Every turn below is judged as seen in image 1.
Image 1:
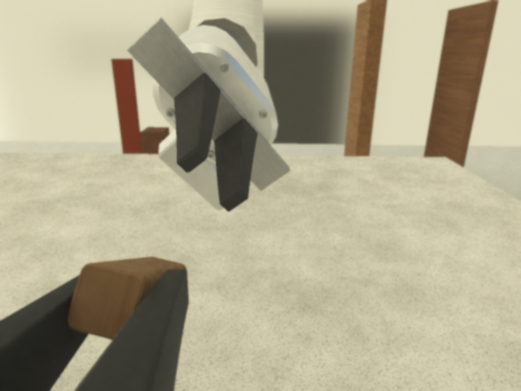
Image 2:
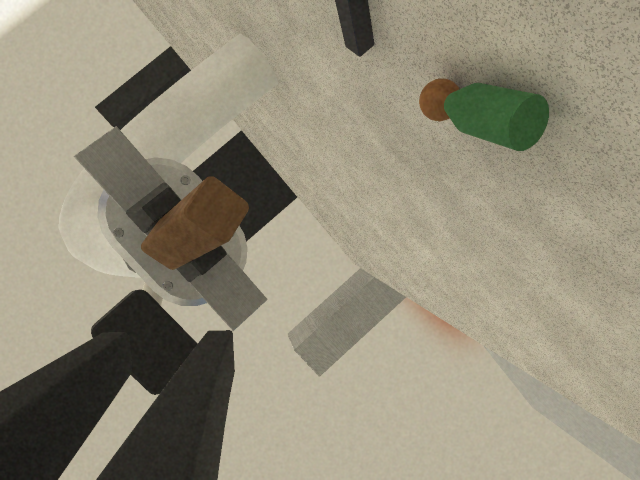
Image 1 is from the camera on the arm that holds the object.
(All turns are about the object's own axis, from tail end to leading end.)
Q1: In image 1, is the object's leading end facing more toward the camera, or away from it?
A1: away
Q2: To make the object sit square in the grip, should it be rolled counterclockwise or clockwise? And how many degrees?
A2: 14 deg counterclockwise
